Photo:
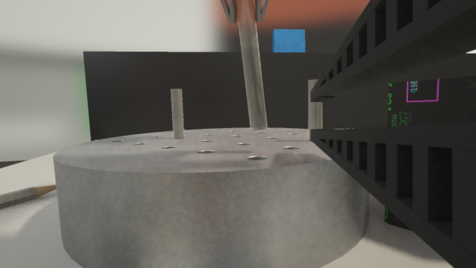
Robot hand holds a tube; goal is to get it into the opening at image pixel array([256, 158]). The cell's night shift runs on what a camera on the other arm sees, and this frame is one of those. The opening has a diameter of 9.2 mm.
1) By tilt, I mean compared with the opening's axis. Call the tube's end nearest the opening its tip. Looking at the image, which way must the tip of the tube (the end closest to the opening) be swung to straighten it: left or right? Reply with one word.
left
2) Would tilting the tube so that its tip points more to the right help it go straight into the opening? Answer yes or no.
no
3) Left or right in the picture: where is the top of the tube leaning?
Left
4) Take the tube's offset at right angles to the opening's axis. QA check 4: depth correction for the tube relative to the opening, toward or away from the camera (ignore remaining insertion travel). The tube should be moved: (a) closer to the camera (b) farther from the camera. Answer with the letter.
a
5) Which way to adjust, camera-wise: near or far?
Near.
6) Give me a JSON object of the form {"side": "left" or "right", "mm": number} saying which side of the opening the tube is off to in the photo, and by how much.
{"side": "right", "mm": 1.4}
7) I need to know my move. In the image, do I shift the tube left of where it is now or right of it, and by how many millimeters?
Left of it, 1.4 mm
